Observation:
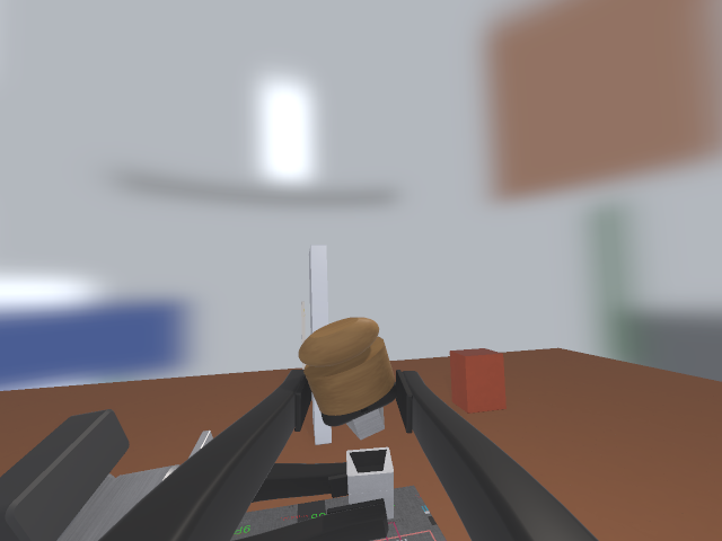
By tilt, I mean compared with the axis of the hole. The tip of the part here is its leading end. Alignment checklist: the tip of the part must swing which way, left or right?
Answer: left

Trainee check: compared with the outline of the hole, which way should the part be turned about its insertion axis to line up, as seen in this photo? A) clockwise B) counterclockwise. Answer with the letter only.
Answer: A

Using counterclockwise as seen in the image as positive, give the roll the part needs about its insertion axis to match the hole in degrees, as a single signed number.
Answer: -11

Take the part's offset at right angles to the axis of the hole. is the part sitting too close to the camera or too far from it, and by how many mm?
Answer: too close to the camera, 5.0 mm

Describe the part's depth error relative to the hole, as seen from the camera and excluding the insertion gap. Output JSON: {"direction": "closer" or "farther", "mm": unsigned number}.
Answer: {"direction": "closer", "mm": 5.0}

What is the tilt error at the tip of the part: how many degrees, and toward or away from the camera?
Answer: 3° away from the camera

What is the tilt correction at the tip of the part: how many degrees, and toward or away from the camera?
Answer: 3° toward the camera

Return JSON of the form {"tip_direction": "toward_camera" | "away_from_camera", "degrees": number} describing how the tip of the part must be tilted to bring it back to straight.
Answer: {"tip_direction": "toward_camera", "degrees": 3}
